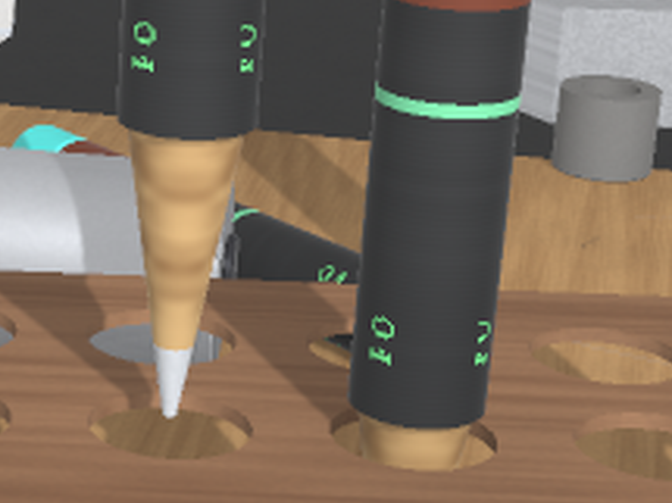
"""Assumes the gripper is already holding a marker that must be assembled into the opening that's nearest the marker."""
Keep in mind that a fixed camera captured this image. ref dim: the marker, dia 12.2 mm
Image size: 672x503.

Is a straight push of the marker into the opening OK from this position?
Yes. It's lined up and straight, so slide it straight in.
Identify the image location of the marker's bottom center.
[169, 414]
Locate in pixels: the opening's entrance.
[169, 424]
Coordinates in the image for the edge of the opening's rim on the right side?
[252, 430]
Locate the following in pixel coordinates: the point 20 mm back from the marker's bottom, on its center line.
[181, 205]
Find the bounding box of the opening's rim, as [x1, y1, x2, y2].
[88, 392, 252, 459]
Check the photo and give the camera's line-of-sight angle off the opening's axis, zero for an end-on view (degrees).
66
